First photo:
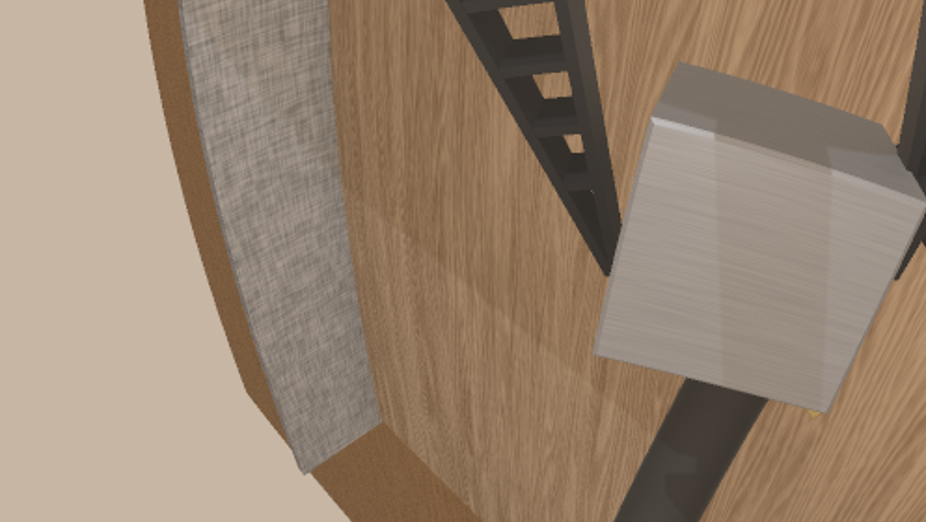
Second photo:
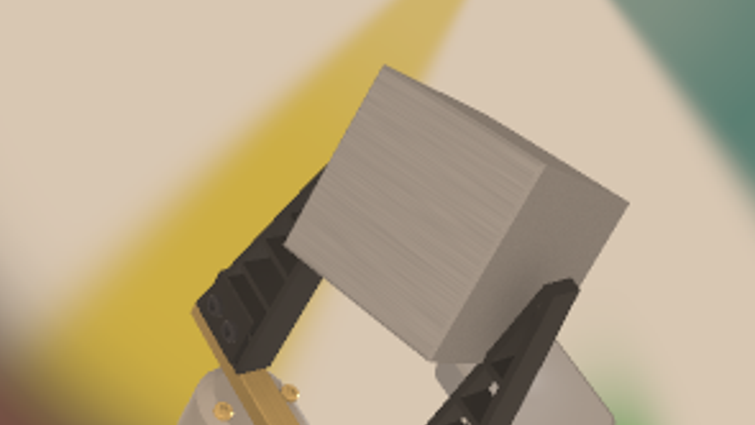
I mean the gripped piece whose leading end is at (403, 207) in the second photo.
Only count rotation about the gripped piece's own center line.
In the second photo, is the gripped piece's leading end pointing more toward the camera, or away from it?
toward

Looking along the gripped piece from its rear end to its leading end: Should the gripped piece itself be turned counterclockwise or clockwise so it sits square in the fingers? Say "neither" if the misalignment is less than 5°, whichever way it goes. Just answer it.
counterclockwise
